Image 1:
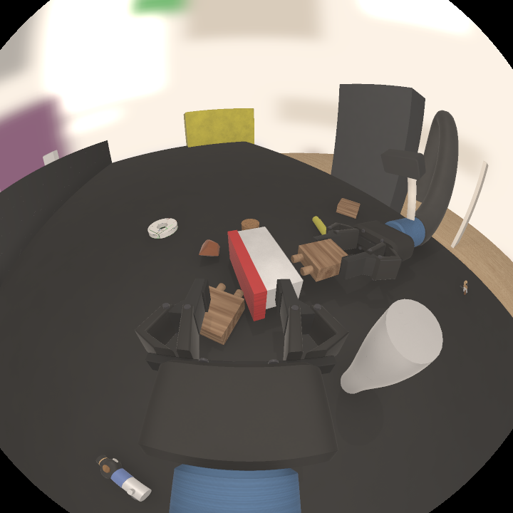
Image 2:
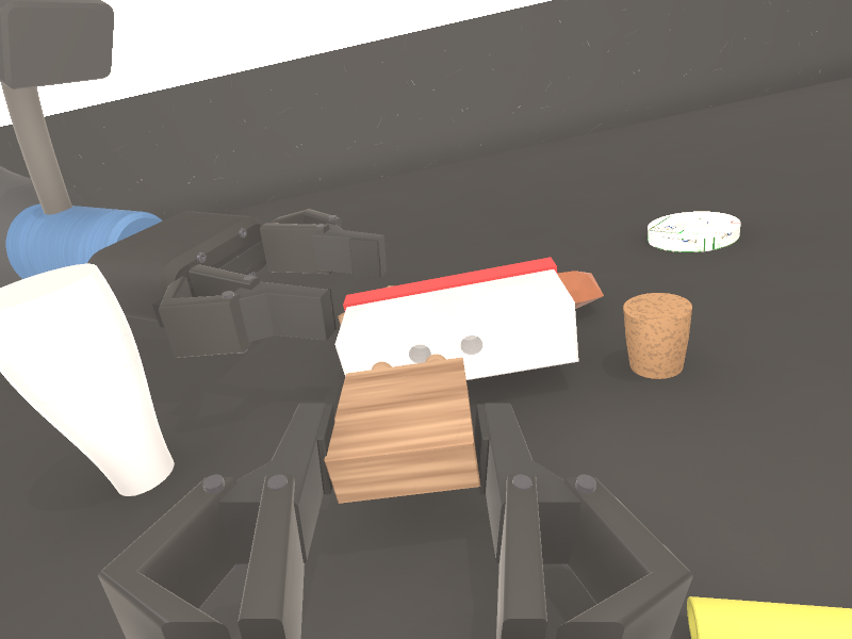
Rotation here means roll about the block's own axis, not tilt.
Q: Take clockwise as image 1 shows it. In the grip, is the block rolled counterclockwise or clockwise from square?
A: clockwise
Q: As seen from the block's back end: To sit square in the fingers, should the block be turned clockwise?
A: yes
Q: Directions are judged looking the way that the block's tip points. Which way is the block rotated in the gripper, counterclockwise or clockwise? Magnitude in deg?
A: 9 degrees counterclockwise
